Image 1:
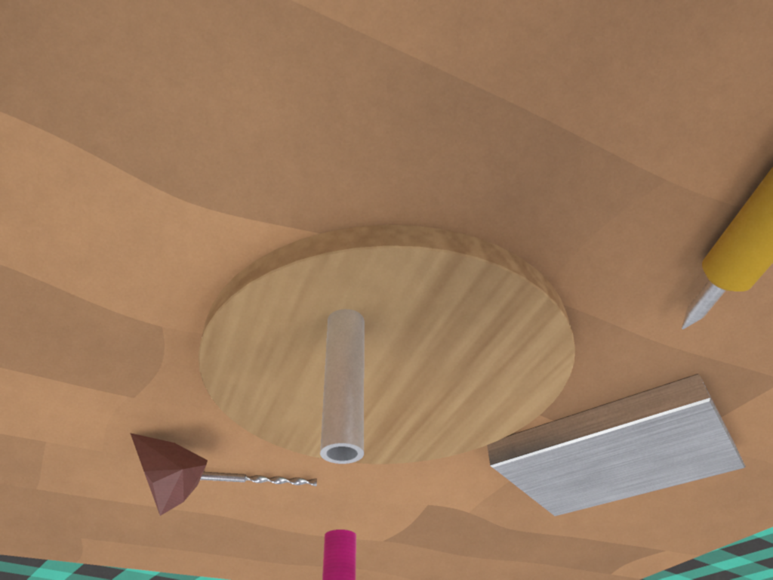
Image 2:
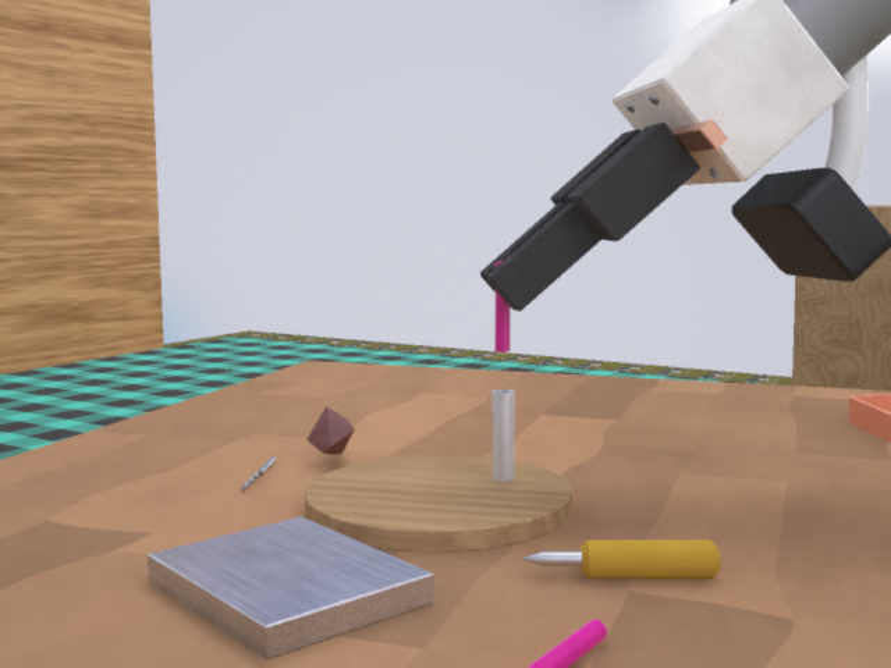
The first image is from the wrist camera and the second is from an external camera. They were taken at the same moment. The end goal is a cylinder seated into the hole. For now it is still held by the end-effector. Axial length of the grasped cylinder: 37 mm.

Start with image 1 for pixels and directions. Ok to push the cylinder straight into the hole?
Yes. It's lined up and straight, so guide it straight in.
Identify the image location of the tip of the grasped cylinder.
(340, 535)
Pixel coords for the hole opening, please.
(342, 453)
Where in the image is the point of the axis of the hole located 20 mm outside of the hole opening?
(339, 550)
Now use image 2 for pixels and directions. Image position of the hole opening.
(502, 391)
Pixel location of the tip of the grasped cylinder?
(502, 350)
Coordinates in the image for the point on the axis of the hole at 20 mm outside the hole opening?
(502, 343)
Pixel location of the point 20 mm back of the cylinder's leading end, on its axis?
(502, 302)
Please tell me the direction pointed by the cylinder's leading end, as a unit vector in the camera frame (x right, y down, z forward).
[0.00, 0.99, 0.11]
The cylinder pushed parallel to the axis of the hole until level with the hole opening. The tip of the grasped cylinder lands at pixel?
(502, 391)
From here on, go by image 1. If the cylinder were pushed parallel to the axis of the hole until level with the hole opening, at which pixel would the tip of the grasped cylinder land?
(342, 454)
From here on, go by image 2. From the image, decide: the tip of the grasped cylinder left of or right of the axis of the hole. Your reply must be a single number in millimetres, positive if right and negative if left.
-0.2
